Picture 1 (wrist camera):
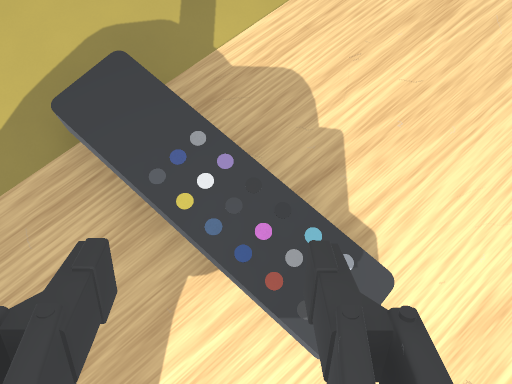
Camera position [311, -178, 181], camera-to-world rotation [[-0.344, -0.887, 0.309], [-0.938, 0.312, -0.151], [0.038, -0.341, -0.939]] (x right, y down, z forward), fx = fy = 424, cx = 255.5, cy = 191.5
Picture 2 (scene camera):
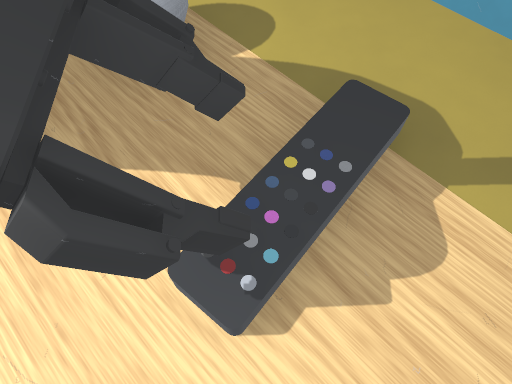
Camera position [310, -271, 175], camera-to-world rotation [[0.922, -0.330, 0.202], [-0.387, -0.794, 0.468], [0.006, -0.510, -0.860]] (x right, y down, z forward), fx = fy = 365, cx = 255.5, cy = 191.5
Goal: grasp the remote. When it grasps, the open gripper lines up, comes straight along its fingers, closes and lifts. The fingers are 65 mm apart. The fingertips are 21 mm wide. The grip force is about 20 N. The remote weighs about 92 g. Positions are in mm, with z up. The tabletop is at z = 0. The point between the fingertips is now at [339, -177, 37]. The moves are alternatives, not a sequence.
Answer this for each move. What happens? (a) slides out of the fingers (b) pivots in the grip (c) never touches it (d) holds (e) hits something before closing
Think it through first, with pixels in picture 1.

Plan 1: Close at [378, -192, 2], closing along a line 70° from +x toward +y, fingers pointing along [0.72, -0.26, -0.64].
Open fingertips: [146, 186] and [290, 188]
Their height above the table: 2 mm
Way in: a finger hits the remote at [300, 261].
Answer: e

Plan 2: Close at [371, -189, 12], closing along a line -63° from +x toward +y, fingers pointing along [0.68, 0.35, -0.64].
Open fingertips: [161, 249] and [269, 143]
Their height above the table: 12 mm
Way in: clear.
The fingers overlap it by 20 mm from their tips.
Width at the pads: 42 mm
Once gripped, the pads press on it head-on.
Weight: about 92 g
Center of mass: [213, 194]
The pads can hold that.
Answer: d

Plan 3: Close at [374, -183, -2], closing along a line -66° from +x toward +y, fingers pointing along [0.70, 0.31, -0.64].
Open fingertips: [147, 253] and [255, 159]
Their height above the table: -2 mm
Way in: a finger hits the table at [175, 289].
Answer: e

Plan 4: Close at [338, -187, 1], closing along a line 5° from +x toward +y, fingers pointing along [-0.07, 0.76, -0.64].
Open fingertips: [206, 207] and [271, 348]
Their height above the table: 1 mm
Way in: a finger hits the remote at [361, 307].
Answer: e

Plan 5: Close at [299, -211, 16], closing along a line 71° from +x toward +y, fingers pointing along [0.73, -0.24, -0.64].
Open fingertips: [245, 349] and [420, 344]
Their height above the table: 16 mm
Way in: clear.
The fingers overlap it by 4 mm from their tips.
They meet a corner or a slope.
That's too steep for friction to hold.
Answer: a
